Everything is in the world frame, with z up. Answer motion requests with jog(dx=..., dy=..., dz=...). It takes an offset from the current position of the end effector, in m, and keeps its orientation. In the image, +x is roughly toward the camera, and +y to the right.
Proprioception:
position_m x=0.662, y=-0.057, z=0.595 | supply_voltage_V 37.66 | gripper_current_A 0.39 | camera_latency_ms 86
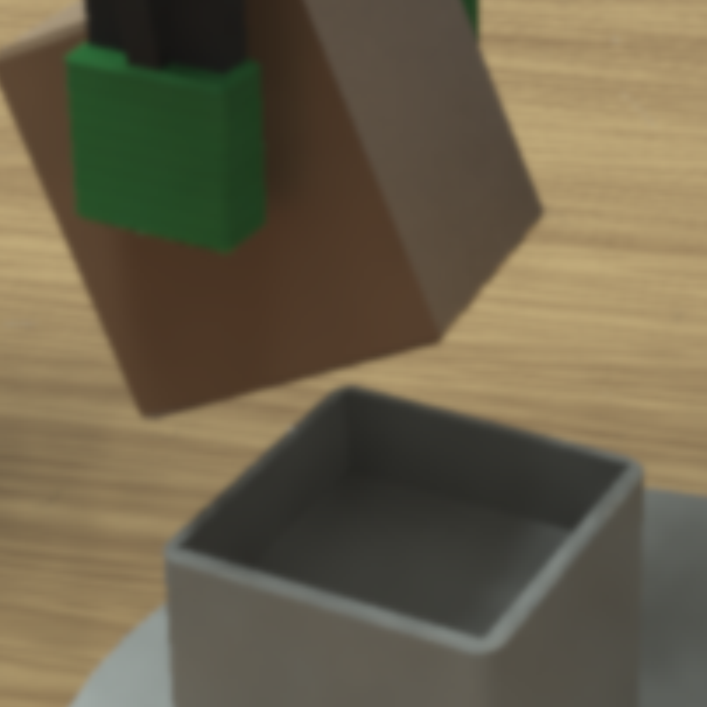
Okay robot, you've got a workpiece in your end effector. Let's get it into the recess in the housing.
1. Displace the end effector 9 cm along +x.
jog(dx=0.090, dy=0.000, dz=0.000)

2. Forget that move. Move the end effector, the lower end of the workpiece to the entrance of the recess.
jog(dx=0.002, dy=0.005, dz=-0.018)
